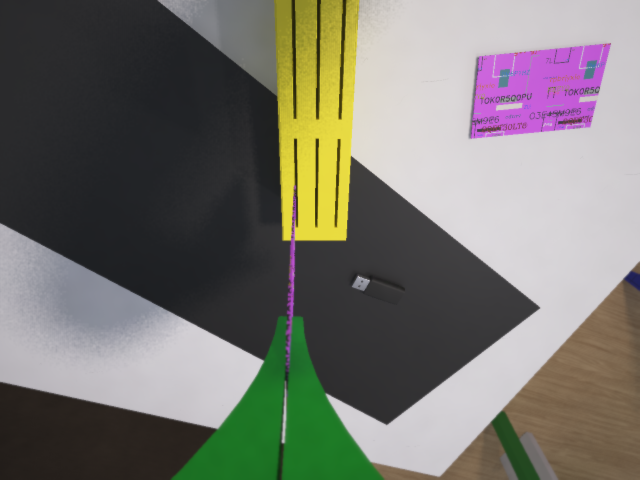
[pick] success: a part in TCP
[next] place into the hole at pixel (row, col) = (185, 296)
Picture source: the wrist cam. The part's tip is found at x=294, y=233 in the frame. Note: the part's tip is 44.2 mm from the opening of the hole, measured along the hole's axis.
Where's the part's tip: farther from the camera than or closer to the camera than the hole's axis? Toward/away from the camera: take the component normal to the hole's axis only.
farther

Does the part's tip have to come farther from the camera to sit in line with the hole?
no

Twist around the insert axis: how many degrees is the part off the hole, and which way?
2°, clockwise

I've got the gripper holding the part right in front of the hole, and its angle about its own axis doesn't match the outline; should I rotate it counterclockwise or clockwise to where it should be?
Rotate it 2° counterclockwise.

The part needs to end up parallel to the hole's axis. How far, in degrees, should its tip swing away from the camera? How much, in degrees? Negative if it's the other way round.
9

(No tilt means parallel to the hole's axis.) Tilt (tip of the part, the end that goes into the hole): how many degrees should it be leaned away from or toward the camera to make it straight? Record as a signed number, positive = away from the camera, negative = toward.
9°

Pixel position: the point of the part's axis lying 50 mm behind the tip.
x=290, y=310

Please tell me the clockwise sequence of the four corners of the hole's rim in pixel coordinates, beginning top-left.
x=293, y=139, x=296, y=139, x=298, y=226, x=295, y=226

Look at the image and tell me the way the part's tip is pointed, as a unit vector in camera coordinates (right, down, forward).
[-0.03, -0.61, 0.79]

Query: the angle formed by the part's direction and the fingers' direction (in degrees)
13°

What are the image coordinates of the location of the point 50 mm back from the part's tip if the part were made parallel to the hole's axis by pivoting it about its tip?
x=290, y=294

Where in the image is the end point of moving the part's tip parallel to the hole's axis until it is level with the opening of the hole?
x=296, y=199

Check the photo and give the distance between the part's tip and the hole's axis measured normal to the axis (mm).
8.4 mm
